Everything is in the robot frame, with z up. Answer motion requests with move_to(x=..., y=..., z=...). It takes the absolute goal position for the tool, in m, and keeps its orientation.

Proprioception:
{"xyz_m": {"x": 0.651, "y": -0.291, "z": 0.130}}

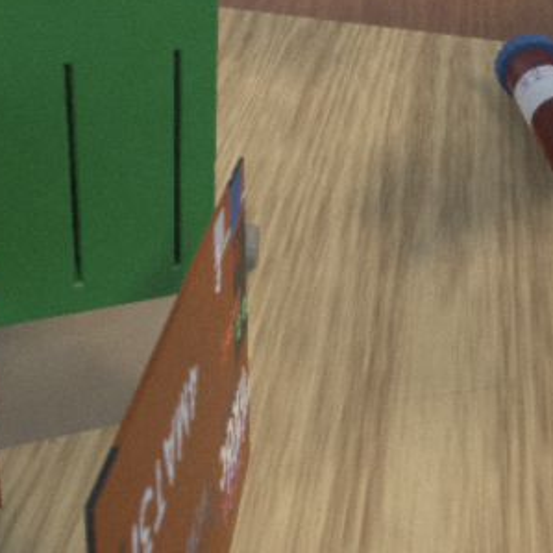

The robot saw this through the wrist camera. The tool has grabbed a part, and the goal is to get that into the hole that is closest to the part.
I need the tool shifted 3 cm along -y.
move_to(x=0.651, y=-0.321, z=0.130)
